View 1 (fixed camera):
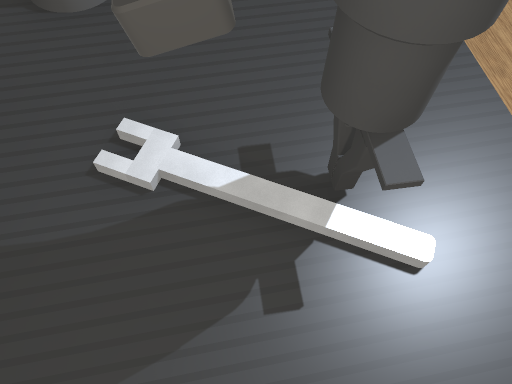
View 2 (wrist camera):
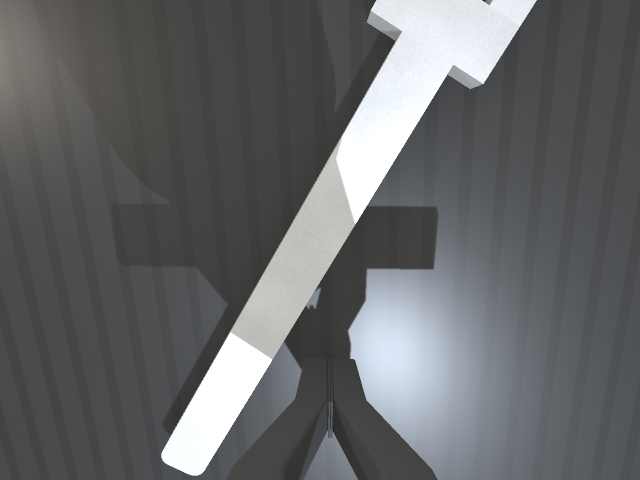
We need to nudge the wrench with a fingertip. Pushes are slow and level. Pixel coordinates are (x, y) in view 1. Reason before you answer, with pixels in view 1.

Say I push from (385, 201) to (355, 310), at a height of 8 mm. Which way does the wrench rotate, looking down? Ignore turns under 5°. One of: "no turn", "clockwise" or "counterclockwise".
Center of mass: (245, 190)
Looking along the push, its line passes 95 mm left of the center of mass.
Pushing on the left turns it clockwise.
Answer: clockwise
